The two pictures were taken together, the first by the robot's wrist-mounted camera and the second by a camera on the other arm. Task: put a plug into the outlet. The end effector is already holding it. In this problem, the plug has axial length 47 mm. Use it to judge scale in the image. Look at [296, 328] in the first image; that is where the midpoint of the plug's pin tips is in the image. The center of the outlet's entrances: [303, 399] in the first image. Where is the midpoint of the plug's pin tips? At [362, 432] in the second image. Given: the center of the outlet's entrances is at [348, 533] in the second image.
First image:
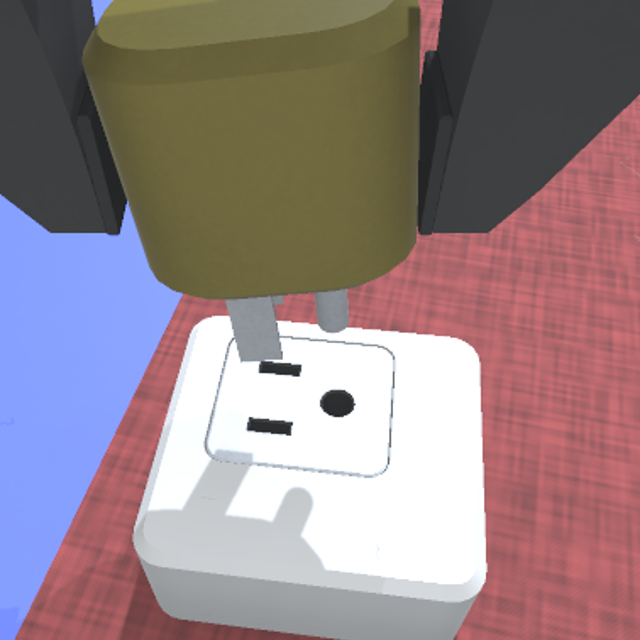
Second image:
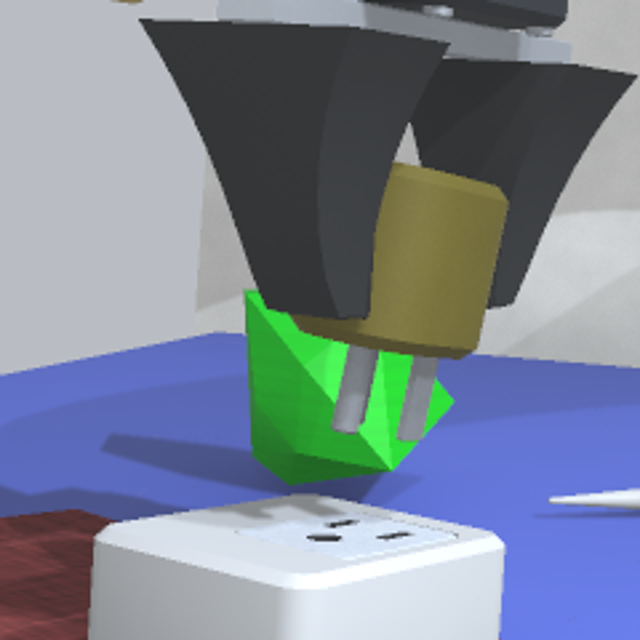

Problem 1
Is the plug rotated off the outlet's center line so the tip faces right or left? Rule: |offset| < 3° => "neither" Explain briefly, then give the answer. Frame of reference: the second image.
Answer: Tip at [362, 432]
30 mm back along its center line: [399, 265]
If it were straight, that would be at [374, 262]
The difference has a component of 25.0 px right
At about 5.73 px/mm, that's 25.0 / 5.73 = 4.4 mm
Its rear end leans asin(4.4 / 30) = 8° that way, so its tip points left
=> left
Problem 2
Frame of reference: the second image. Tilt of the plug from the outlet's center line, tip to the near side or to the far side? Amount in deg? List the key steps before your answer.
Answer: If it were straight, the plug would be seen about 81° from end-on
It's seen about 83° from end-on
Its rear end leans 83 - 81 = 2° to the far side, so its tip points to the near side
=> 2° to the near side
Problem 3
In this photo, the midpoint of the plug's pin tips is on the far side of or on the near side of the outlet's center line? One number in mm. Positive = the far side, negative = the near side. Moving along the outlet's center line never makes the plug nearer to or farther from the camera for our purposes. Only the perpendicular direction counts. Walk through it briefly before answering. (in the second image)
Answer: The second image: tip at [362, 432], outlet at [348, 533]
The first image: tip at [296, 328], outlet at [303, 399]
Let g be the gap along the axis, d the offset away from the second image's camera, and s the offset to the right in the second image
s ≈ 1.4 mm
In the second image it looks 17.5 mm out along the axis: 0.98 g + 0.2 d = 17.5
In the first image it looks -1.4 mm across the axis (right is positive): -0.81 d - 0.58 s = -1.4
Solving: g = 17.7 mm, d = 0.7 mm
=> 0.7
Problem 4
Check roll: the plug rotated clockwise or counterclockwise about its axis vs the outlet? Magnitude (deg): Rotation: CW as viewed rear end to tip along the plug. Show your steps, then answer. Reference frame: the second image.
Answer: Across its tip, its midline runs from [330, 423] to [396, 441]
Matched to the outlet, that would run from [333, 423] to [392, 441]
So it's rolled about 7° counterclockwise
=> 7° counterclockwise
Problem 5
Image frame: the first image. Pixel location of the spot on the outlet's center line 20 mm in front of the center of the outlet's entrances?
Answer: [305, 321]
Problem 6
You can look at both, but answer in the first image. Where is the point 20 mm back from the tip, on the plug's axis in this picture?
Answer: [279, 218]
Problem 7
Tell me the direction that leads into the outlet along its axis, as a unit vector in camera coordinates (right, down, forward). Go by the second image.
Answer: [-0.07, 1.00, 0.01]
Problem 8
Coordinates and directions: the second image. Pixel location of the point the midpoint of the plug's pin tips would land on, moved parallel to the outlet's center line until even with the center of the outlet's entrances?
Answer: [356, 532]
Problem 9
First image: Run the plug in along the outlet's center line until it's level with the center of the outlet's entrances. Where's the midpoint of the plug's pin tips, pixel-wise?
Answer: [296, 396]
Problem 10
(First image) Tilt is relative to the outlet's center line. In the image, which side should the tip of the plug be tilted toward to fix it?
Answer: Left
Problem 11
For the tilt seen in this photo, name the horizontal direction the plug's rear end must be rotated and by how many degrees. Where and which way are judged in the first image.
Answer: Right, 6°
